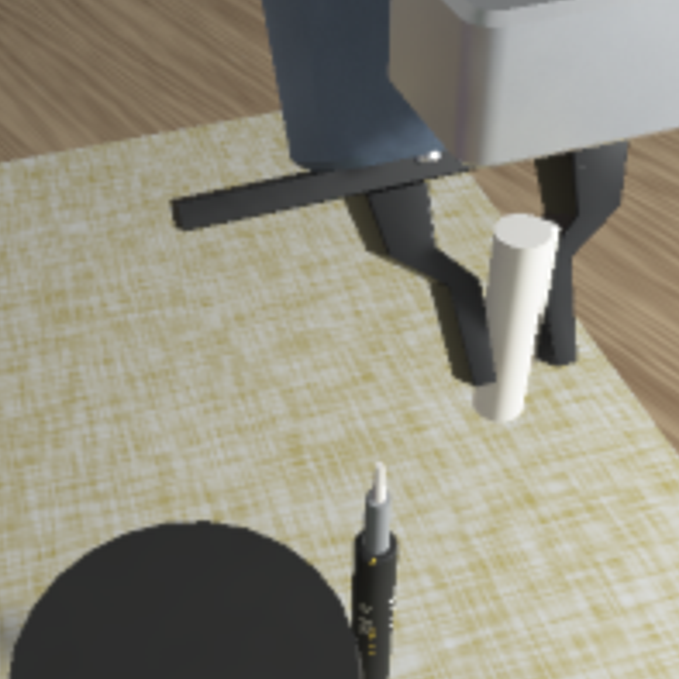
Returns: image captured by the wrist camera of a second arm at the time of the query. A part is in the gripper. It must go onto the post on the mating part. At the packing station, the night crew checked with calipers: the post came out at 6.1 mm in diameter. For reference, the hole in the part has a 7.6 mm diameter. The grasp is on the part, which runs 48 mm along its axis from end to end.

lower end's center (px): [497, 404]
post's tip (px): [380, 464]
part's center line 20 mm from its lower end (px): [507, 337]
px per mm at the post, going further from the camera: 3.6
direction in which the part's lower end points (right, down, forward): [0.05, 0.75, 0.66]
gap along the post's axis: 1.7 mm
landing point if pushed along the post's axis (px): [496, 410]
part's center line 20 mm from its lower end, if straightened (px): [507, 337]

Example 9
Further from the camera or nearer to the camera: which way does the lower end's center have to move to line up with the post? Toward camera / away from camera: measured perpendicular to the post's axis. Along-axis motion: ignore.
nearer
